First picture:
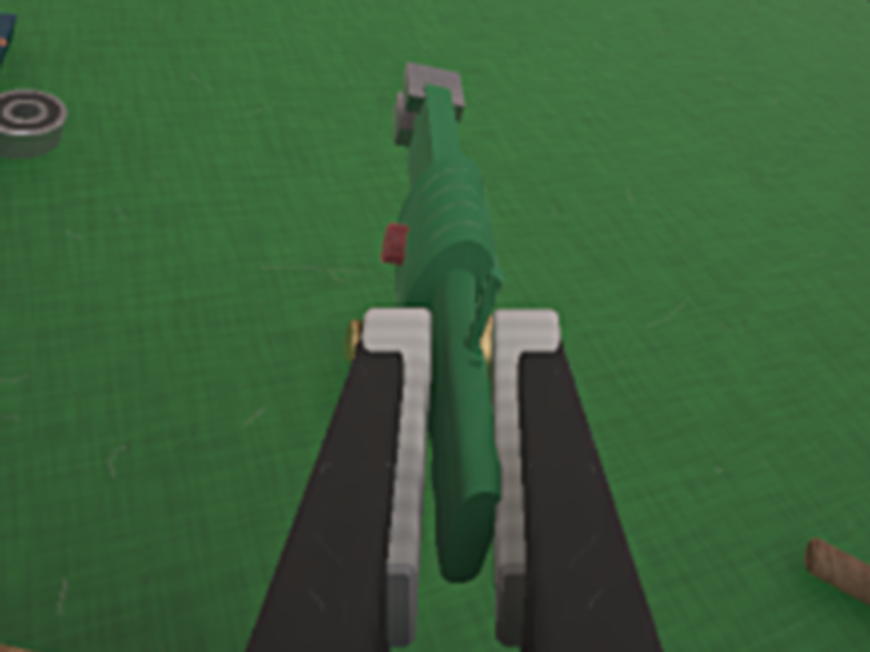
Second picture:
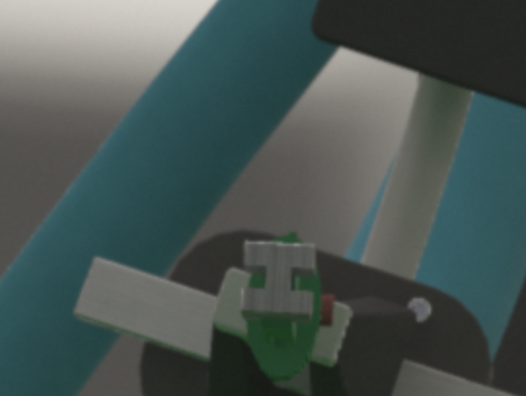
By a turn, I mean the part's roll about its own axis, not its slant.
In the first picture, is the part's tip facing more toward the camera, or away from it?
Away
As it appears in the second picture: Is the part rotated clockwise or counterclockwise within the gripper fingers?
Counterclockwise
